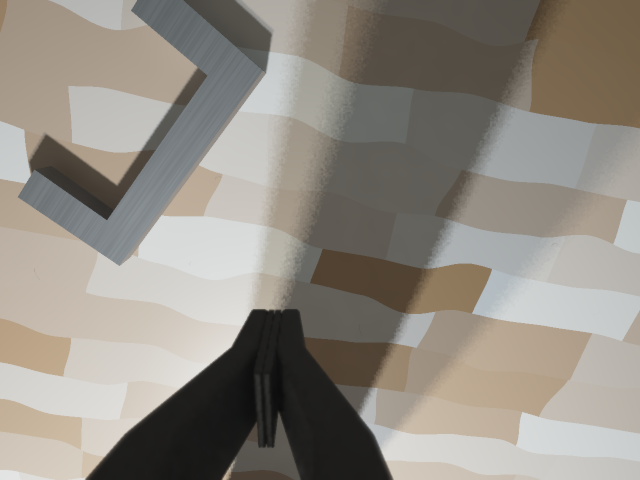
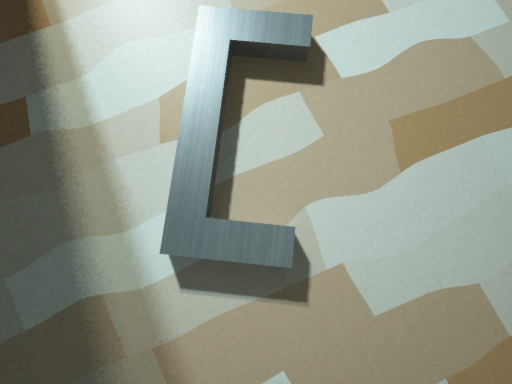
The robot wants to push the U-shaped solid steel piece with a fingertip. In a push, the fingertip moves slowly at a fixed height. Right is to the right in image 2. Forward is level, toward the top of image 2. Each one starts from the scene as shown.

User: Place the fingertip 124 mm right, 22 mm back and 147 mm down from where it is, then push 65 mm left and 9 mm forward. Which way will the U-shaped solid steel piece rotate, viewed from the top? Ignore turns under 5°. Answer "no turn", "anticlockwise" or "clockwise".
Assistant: clockwise

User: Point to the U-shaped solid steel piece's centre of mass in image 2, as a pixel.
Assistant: (224, 129)

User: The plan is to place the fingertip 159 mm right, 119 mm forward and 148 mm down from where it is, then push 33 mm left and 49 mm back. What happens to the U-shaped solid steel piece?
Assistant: It slides along with almost no turn.

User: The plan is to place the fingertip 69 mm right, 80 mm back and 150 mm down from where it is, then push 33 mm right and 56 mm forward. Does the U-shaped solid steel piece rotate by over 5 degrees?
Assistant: Yes

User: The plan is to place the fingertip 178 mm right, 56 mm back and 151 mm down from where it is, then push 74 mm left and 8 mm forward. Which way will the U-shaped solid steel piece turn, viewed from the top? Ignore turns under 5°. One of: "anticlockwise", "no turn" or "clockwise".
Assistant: clockwise

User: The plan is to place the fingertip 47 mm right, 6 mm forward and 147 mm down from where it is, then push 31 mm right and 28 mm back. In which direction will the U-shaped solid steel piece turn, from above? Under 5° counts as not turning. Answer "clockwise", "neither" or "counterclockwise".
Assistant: counterclockwise

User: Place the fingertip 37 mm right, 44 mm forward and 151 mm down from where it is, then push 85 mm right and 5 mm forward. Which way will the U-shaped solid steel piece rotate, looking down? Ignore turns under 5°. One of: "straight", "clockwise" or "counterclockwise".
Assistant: clockwise

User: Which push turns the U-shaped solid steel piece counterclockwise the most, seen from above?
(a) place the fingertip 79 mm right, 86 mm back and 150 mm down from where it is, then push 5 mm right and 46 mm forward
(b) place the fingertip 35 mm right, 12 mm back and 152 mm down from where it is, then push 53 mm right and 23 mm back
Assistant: (b)
